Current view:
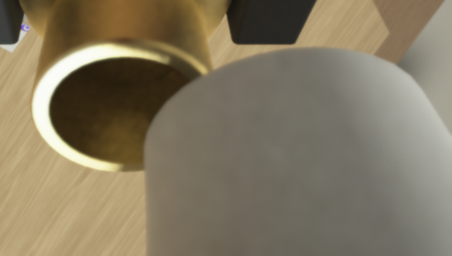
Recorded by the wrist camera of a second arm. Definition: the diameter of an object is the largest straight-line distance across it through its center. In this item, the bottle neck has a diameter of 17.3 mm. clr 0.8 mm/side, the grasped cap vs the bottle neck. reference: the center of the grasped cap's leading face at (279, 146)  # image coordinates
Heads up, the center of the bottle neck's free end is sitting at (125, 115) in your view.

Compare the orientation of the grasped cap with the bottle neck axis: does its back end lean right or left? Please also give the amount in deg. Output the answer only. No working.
1° left
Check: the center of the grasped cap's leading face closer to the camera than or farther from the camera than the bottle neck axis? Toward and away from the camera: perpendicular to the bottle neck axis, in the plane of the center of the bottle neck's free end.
Farther
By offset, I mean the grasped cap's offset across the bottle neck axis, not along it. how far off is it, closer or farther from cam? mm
farther, 3.9 mm
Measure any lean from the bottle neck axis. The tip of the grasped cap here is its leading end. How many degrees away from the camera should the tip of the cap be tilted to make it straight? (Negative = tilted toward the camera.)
2°
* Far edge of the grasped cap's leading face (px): (278, 215)
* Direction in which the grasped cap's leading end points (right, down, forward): [0.01, -0.68, 0.74]
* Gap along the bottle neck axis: 2.7 mm
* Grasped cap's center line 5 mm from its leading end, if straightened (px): (294, 195)
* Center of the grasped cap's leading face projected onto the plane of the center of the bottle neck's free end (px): (271, 124)
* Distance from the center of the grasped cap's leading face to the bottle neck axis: 13.6 mm
